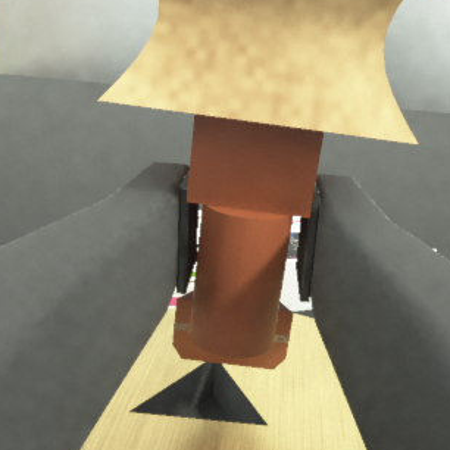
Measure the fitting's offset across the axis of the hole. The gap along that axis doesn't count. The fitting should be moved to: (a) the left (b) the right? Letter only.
a
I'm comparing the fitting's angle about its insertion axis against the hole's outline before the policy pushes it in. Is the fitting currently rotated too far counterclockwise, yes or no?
Yes.
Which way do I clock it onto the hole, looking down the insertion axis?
Clockwise
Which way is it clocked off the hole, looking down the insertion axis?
Counterclockwise
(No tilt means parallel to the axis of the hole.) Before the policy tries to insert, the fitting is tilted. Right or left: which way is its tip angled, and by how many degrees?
Left, 3 degrees
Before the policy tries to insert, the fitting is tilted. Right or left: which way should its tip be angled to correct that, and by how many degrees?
Right, 3 degrees
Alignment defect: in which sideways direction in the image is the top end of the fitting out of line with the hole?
Right
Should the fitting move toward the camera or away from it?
toward
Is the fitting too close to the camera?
No.
